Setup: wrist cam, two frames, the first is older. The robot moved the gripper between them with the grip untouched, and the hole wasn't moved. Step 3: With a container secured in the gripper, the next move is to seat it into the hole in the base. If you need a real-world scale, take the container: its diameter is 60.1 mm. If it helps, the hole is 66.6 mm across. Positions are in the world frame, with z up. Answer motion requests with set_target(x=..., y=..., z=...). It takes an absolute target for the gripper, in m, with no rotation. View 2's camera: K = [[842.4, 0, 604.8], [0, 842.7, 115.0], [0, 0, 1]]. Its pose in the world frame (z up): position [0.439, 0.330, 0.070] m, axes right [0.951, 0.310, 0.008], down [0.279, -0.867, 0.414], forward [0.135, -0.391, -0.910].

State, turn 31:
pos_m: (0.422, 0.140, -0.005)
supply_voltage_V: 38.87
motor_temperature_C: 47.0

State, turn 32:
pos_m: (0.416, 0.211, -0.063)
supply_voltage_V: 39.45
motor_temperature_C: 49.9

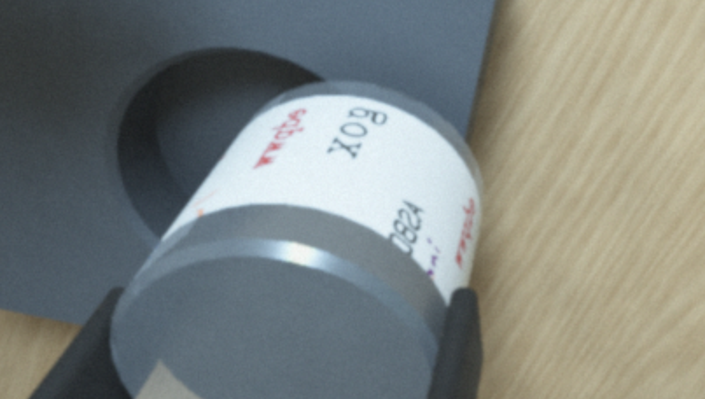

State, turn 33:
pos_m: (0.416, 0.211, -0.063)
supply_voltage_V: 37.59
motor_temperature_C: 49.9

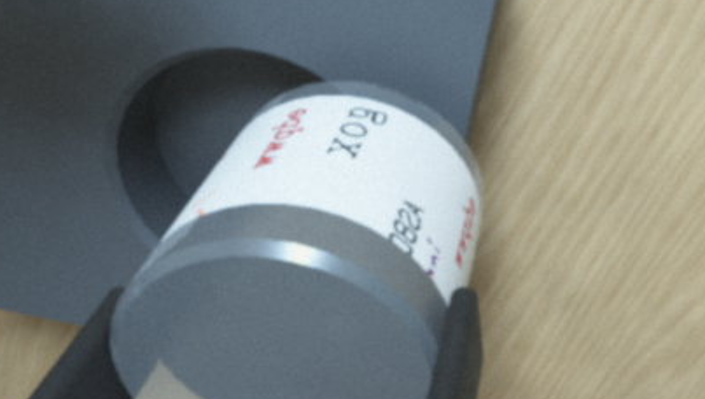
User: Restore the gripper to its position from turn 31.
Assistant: set_target(x=0.422, y=0.140, z=-0.005)
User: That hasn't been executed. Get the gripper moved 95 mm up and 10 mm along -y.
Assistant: set_target(x=0.416, y=0.201, z=0.032)
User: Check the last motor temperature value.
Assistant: 49.9 C
